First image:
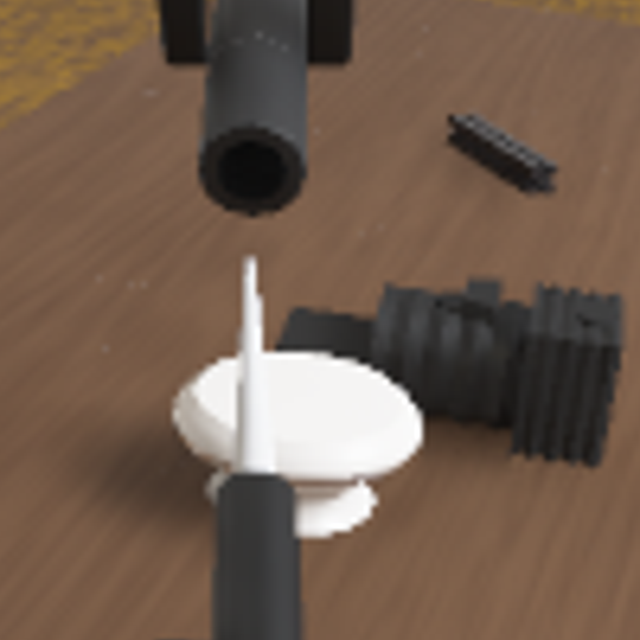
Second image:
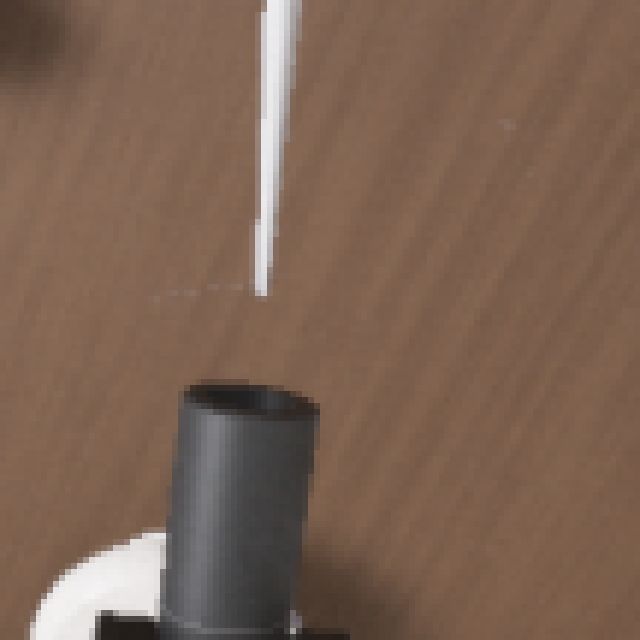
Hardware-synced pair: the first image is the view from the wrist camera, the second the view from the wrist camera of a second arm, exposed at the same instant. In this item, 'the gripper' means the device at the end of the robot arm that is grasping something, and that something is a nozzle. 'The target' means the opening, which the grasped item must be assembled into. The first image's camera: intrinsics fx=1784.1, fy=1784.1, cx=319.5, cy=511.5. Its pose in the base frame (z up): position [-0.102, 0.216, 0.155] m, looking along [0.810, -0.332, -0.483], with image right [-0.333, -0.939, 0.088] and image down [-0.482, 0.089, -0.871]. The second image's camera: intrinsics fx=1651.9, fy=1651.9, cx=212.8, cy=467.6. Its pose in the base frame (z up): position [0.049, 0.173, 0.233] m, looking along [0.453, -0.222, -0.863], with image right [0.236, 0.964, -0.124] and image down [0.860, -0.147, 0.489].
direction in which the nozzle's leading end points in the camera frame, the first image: [-0.04, -0.65, 0.76]
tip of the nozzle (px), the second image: [262, 294]
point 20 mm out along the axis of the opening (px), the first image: [246, 255]
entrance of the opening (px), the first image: [251, 171]
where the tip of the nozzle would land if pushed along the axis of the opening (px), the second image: [251, 382]
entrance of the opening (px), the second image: [251, 398]
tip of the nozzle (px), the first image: [249, 261]

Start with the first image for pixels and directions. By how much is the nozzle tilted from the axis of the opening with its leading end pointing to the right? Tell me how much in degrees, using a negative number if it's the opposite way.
-3
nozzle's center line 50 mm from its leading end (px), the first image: [255, 496]

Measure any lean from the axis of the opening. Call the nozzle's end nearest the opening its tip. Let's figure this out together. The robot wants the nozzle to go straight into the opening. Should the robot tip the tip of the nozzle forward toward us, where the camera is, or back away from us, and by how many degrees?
Forward toward us, 3 degrees.

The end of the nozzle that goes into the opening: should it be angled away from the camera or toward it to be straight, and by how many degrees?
Toward the camera, 3°
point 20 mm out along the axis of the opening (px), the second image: [273, 212]

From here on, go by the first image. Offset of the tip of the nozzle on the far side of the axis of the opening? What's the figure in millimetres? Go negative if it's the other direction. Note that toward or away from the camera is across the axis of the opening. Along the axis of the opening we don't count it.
7.9

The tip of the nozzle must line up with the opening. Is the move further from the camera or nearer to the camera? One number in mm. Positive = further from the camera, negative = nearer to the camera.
-7.9
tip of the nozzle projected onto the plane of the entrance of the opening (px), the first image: [252, 219]
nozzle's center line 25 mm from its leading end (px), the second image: [279, 61]

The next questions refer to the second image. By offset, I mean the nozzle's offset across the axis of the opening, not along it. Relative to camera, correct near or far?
Near
